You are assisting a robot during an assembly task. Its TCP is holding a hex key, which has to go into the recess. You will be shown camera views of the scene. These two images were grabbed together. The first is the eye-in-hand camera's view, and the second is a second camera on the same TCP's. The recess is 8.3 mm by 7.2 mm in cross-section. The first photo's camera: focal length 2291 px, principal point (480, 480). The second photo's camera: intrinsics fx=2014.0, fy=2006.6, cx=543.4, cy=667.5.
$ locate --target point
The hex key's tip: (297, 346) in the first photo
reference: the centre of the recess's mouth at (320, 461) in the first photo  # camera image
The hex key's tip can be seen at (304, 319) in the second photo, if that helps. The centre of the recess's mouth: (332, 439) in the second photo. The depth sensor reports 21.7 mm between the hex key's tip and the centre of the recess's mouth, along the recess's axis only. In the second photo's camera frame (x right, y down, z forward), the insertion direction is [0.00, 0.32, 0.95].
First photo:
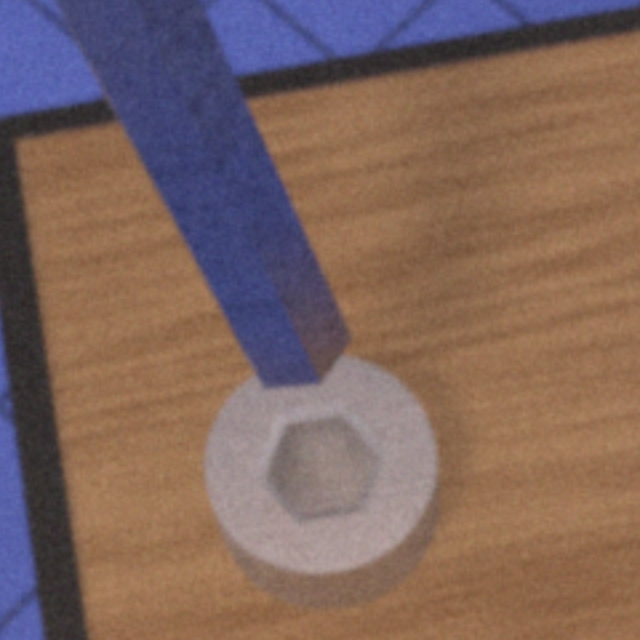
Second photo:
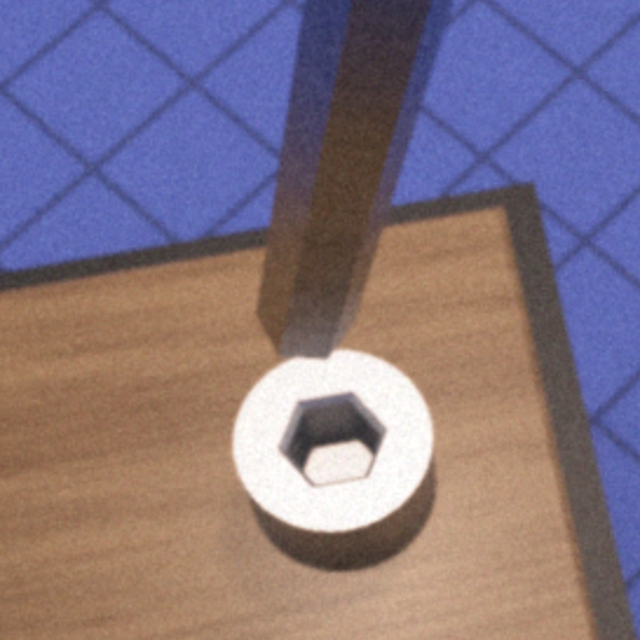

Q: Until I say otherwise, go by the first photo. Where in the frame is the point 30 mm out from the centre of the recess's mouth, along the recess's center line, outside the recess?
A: (287, 298)

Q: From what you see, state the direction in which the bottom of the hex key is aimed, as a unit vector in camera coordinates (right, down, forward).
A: [0.19, 0.47, 0.86]

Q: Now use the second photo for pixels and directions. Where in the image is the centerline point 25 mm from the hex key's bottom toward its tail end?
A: (333, 196)

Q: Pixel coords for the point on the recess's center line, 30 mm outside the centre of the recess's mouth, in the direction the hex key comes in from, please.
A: (291, 260)

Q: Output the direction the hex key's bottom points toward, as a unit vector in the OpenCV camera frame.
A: [-0.19, 0.15, 0.97]

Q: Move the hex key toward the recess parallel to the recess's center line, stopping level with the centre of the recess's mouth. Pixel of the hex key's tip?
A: (333, 441)

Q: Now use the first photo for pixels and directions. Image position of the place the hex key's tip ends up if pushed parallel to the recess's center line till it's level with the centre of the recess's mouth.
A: (319, 458)

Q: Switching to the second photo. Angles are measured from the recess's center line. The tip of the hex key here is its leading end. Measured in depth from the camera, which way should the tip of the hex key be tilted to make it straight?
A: Toward the camera

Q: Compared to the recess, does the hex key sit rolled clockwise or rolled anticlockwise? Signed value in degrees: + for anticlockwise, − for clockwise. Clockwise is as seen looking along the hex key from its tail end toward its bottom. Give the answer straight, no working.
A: -11

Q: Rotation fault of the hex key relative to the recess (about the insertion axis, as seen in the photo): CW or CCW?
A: CW

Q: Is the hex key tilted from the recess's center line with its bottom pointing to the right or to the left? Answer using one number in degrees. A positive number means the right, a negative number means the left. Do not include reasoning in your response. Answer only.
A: -8

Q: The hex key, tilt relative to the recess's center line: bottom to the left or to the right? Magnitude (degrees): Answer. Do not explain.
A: 8° left

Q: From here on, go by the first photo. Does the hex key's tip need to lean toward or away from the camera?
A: It needs to lean away from the camera.

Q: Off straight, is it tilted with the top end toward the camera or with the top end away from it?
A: Top away
